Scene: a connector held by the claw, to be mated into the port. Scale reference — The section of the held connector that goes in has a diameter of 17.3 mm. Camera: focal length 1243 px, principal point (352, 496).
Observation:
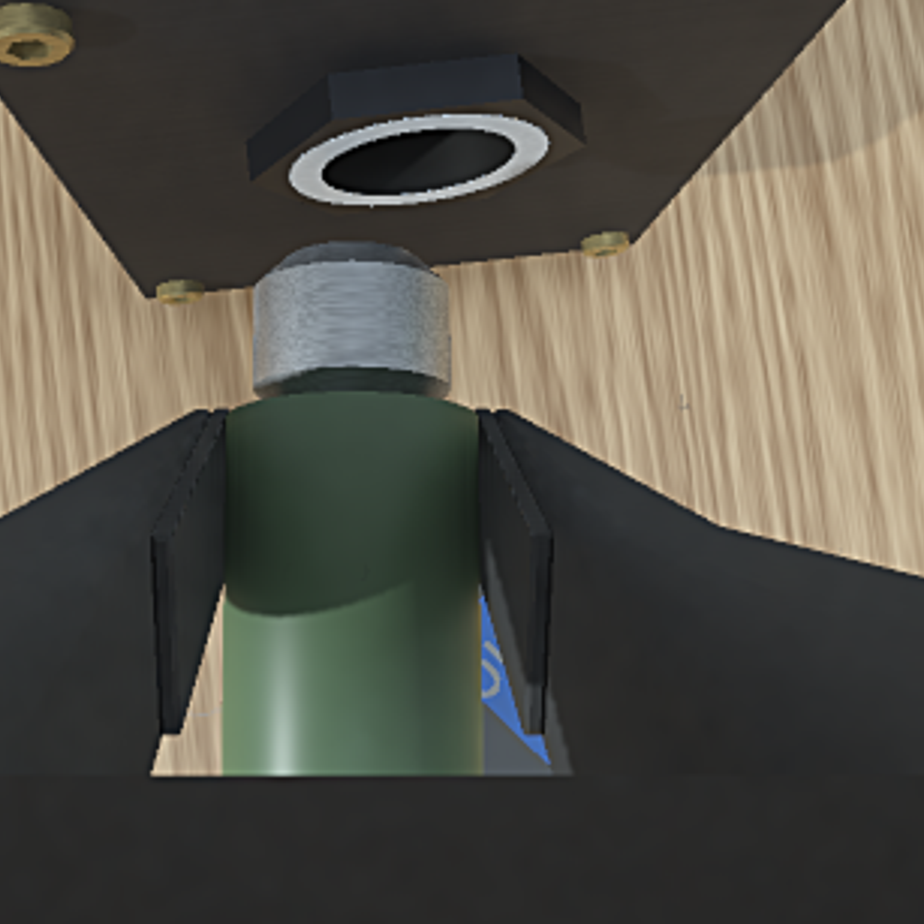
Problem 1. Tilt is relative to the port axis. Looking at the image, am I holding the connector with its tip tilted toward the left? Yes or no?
No

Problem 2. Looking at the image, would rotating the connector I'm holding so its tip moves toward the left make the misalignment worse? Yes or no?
No

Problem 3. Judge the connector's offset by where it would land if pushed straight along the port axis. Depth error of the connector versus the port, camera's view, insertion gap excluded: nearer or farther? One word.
nearer

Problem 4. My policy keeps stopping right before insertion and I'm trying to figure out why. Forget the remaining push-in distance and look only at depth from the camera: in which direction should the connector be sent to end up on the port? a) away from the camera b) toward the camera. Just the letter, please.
a

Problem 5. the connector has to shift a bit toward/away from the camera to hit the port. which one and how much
away, 3 mm

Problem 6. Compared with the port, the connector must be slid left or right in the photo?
Right

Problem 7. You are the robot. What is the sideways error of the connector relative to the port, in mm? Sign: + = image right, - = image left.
-7 mm

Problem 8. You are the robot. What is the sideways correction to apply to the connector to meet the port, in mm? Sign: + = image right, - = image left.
+7 mm

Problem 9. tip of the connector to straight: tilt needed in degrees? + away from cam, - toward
-5.2°

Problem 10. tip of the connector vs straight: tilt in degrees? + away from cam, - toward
+5.2°

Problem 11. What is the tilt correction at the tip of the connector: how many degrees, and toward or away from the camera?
5.2° toward the camera
